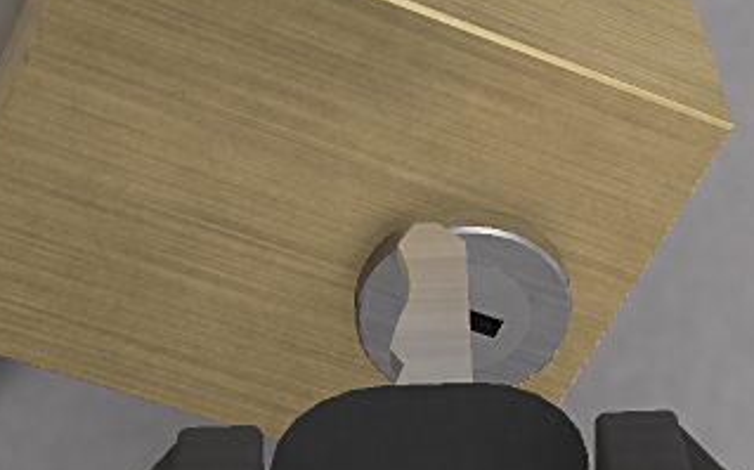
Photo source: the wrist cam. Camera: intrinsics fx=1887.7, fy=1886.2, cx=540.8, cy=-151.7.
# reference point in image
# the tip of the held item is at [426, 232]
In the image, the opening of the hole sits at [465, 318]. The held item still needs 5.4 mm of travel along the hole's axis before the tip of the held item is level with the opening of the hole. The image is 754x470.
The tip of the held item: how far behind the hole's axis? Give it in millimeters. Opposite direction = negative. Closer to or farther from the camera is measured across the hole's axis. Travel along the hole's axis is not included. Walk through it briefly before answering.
Leading end at [426, 232], hole at [465, 318]
Gap along the axis ≈ 5.4 mm
Pushed straight in, it lands at [423, 197]
Its miss has a component of 123.8 px toward the viewer
Scale that way ≈ 8.22 px/mm
Offset = 123.8 / 8.22 = 15.1 mm
Answer: -15.1

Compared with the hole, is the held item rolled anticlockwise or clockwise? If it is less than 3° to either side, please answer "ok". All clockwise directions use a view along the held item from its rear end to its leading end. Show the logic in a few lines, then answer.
Across its leading end, its midline runs from [414, 232] to [437, 231]
Matched to the hole, that would run from [415, 228] to [436, 235]
So it's rolled about 26° anticlockwise
Answer: Anticlockwise

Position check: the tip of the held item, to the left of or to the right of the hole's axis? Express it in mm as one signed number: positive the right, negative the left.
-3.0

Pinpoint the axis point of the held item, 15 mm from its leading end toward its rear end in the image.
[428, 338]

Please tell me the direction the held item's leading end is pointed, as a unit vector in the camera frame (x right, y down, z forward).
[-0.07, -0.43, 0.90]

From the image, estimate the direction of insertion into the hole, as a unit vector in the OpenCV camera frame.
[-0.10, -0.43, 0.90]
